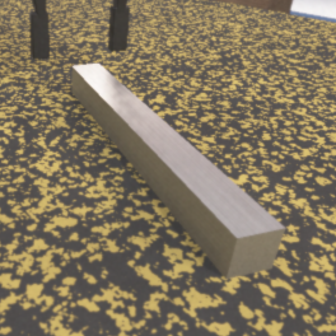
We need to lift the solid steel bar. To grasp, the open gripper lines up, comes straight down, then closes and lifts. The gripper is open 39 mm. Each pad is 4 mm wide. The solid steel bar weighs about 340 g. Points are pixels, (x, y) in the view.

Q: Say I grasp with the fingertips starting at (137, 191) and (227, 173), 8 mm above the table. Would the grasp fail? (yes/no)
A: no
